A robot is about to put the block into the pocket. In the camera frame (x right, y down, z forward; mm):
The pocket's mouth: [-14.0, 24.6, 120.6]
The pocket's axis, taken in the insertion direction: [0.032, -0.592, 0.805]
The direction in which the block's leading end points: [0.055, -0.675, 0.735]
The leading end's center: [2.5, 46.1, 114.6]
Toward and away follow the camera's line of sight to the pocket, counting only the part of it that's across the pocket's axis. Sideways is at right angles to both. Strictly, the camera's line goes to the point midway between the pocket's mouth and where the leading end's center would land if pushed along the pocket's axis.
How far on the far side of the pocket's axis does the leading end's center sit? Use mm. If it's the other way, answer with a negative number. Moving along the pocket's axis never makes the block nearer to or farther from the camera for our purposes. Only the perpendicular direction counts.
12.3

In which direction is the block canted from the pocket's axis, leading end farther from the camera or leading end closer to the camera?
closer

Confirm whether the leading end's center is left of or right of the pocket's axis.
right

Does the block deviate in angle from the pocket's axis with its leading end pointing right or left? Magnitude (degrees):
right, 1°
